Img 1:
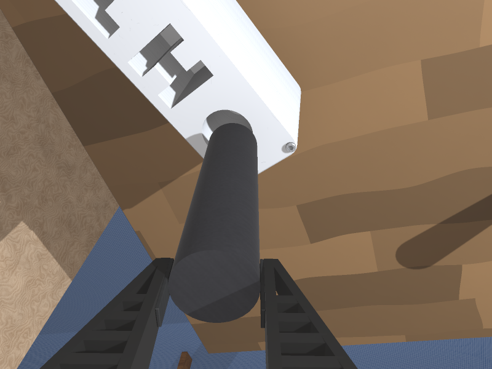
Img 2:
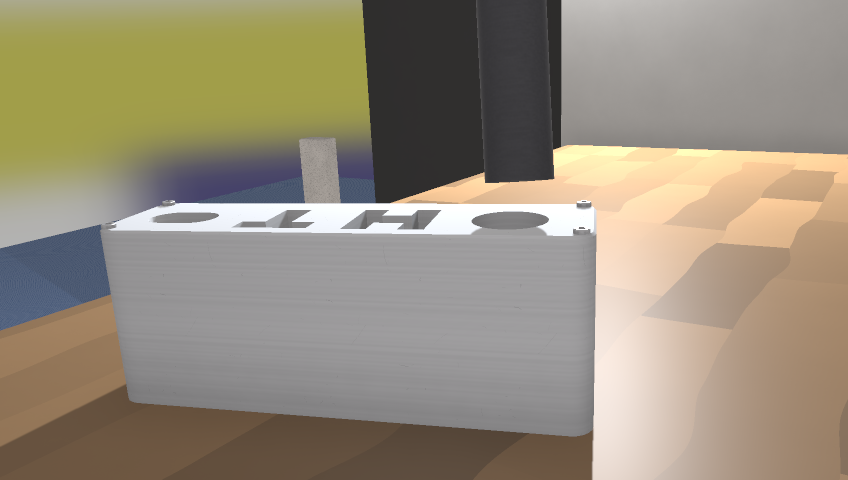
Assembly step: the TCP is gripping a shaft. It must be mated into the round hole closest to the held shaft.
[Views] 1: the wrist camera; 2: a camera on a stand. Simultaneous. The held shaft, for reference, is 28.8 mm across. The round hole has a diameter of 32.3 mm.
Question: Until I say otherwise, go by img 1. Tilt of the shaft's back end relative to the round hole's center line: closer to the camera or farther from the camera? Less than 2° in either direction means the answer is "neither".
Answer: Closer
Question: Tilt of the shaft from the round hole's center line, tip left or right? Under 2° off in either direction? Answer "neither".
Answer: Left
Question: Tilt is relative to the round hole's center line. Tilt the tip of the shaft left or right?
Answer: Right
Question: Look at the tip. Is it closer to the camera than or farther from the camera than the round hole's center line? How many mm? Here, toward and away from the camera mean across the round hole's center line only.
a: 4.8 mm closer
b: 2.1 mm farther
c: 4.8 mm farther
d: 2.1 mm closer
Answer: d
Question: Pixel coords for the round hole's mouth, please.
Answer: (227, 133)
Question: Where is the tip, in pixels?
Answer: (232, 146)
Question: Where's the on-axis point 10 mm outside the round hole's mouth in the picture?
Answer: (224, 141)
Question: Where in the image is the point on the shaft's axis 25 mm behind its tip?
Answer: (230, 163)
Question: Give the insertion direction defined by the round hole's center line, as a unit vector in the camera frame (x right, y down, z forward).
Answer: [0.14, -0.58, 0.81]
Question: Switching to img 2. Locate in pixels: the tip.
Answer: (519, 181)
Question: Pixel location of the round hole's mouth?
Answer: (509, 220)
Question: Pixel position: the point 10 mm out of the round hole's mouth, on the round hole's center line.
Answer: (509, 196)
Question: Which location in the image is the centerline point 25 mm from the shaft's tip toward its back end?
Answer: (516, 120)
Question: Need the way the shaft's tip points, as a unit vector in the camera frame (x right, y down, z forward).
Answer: [0.05, 1.00, 0.05]
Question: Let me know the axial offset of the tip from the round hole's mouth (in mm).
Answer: 15.6
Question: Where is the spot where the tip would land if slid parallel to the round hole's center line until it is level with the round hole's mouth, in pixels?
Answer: (519, 217)
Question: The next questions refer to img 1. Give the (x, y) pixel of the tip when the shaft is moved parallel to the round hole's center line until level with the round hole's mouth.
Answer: (237, 133)
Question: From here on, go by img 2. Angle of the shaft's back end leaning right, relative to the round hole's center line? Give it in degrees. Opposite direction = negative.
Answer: -2
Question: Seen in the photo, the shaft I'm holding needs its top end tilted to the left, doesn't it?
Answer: No
